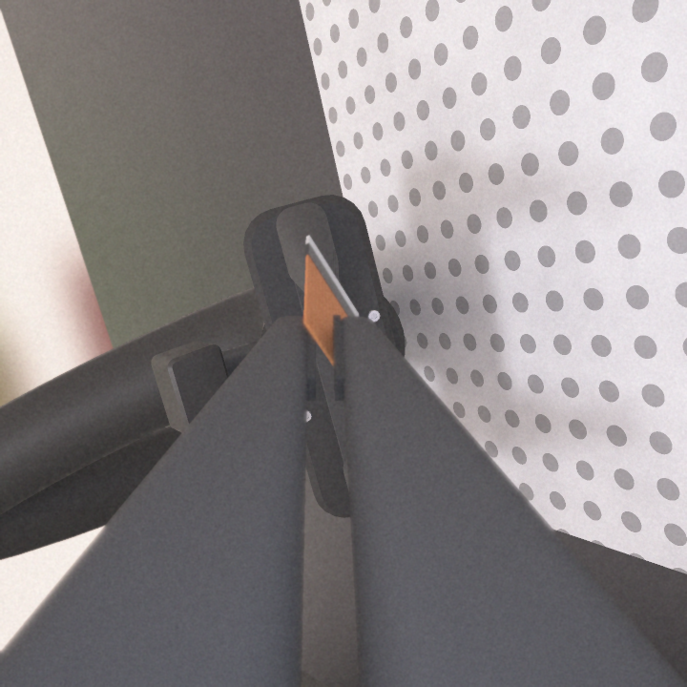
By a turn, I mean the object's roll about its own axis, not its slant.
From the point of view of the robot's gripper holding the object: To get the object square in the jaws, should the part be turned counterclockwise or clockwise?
clockwise
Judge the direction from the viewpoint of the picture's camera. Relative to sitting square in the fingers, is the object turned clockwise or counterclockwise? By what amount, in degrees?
31° counterclockwise
